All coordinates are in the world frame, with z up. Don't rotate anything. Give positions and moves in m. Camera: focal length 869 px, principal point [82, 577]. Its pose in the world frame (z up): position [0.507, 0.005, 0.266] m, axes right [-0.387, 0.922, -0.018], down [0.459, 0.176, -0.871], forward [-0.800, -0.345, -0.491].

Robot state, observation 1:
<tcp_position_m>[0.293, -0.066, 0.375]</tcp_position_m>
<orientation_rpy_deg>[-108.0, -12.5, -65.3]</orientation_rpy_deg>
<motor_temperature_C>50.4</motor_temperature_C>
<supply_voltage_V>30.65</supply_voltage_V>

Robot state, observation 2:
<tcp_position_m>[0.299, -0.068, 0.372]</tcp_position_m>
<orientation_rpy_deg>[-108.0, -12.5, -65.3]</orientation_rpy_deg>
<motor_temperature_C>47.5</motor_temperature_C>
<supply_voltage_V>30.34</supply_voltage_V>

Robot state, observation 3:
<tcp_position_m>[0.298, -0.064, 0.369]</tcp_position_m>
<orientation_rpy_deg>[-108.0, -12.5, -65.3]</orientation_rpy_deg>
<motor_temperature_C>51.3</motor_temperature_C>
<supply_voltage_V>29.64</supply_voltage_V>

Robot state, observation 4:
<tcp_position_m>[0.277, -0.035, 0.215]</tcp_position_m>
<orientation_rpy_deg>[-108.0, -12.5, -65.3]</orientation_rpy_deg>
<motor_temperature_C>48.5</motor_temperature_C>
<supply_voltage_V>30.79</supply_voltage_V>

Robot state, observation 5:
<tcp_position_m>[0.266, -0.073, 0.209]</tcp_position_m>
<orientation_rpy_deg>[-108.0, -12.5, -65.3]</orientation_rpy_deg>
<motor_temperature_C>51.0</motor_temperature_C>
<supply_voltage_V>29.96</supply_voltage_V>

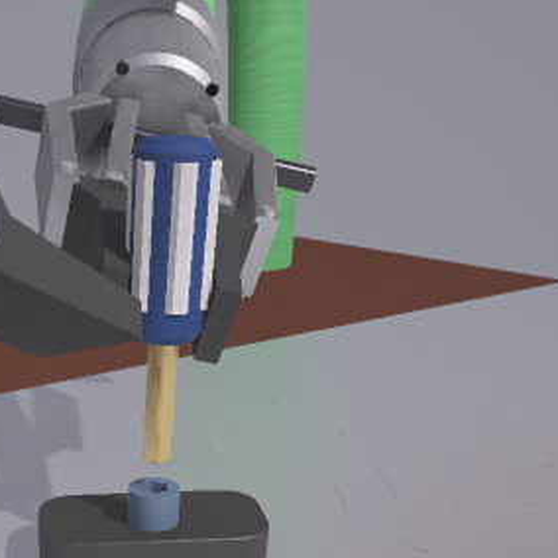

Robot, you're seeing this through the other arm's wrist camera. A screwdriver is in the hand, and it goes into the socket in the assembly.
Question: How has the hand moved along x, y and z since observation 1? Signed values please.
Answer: [-0.027, -0.007, -0.166]
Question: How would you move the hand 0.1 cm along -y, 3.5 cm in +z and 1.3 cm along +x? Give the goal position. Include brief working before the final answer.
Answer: Now at [0.266, -0.073, 0.209]
Move by [0.013, -0.001, 0.035]
x: 0.266 + 0.013 = 0.279
y: -0.073 - 0.001 = -0.074
z: 0.209 + 0.035 = 0.244
Answer: [0.279, -0.074, 0.244]
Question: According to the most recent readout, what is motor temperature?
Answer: 51.0 C
